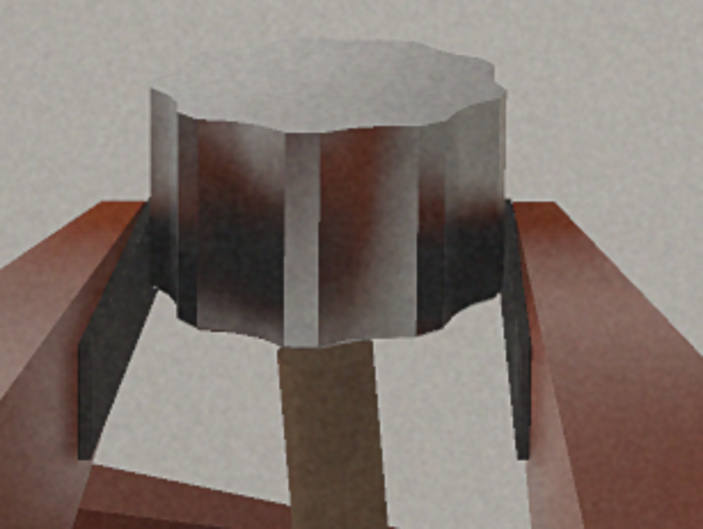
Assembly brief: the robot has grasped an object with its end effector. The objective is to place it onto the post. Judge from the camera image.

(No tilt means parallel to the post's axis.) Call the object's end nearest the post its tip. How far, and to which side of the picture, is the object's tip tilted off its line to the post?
5.4° to the left

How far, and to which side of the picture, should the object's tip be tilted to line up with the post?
5.4° to the right

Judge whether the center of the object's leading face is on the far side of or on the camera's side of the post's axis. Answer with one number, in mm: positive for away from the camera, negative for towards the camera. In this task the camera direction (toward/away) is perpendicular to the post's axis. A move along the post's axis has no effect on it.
-6.5

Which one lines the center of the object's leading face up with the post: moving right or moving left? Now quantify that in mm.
0.8 mm left

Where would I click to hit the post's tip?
(325, 348)

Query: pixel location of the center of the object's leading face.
(329, 276)

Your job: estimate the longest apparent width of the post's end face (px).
97

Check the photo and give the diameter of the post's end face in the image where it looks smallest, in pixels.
41

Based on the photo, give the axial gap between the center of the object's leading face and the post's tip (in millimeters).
8.6

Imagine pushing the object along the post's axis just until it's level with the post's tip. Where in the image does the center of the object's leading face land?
(338, 381)

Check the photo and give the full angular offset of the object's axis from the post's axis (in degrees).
5.4
